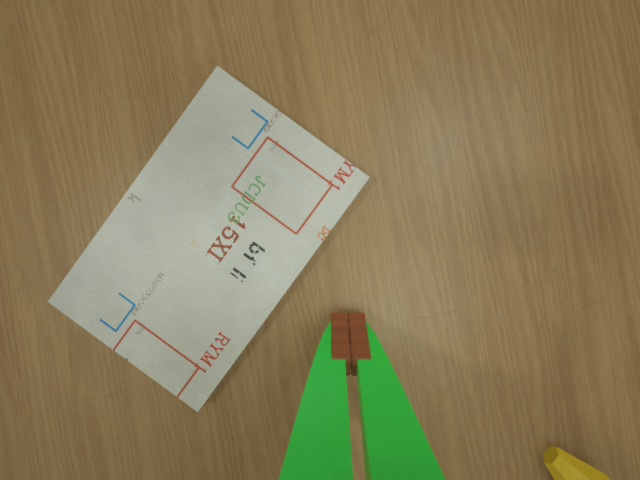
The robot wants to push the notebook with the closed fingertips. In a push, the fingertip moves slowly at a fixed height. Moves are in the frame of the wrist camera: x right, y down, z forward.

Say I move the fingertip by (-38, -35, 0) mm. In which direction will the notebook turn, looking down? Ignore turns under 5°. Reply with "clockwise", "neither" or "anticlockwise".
anticlockwise

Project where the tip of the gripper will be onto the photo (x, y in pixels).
(265, 245)

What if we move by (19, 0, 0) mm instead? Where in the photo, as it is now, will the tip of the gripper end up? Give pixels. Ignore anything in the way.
(388, 320)

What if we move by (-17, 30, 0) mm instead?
(310, 384)

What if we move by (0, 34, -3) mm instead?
(347, 395)
